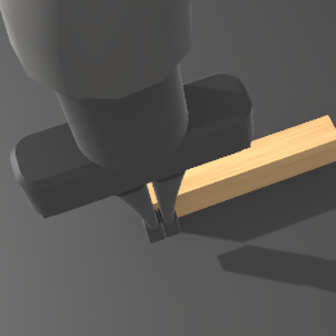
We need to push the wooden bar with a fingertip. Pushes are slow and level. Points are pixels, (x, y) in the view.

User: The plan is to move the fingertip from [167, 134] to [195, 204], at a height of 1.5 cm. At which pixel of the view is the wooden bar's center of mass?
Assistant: [240, 170]

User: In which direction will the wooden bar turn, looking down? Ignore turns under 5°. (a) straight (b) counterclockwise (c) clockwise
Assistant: b
